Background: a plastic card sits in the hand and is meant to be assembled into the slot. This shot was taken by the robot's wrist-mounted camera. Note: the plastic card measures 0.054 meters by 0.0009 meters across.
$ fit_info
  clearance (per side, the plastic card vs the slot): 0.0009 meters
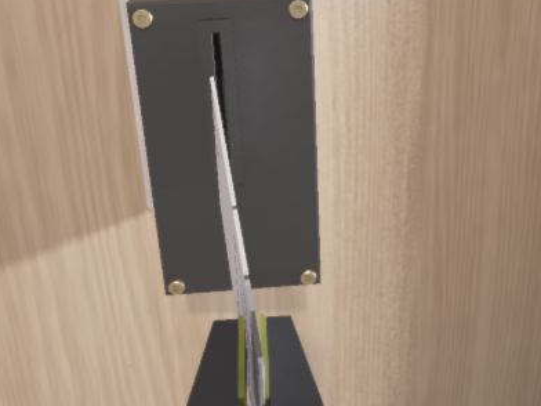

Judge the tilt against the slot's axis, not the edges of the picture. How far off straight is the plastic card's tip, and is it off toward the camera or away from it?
16°, toward the camera

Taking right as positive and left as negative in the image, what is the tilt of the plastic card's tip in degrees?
-10°

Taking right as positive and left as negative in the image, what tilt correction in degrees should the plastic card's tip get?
10°

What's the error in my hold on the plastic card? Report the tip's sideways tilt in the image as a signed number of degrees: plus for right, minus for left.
-10°
